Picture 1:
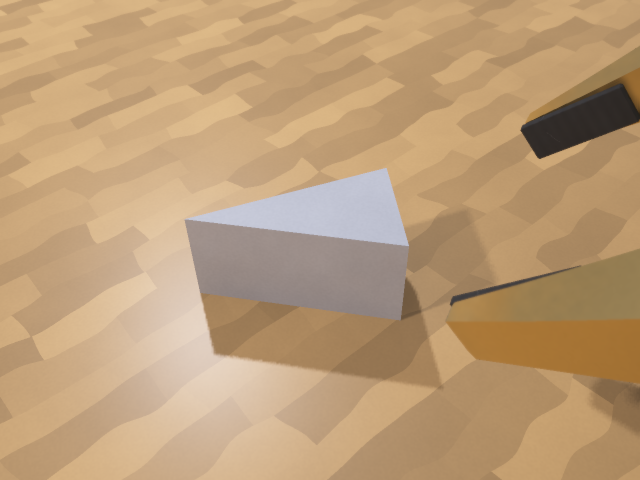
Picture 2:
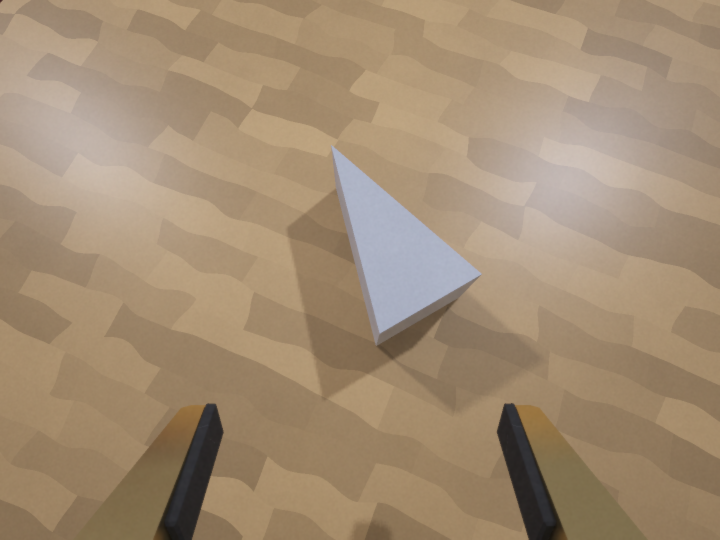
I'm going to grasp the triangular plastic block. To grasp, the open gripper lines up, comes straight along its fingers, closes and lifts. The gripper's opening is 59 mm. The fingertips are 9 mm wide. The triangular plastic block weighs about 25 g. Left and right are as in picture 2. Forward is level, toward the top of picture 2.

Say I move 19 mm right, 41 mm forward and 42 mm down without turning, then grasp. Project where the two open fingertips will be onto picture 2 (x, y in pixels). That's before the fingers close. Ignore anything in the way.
(329, 280) and (509, 280)

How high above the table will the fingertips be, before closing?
7 mm

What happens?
It's held firmly, and lifts cleanly.
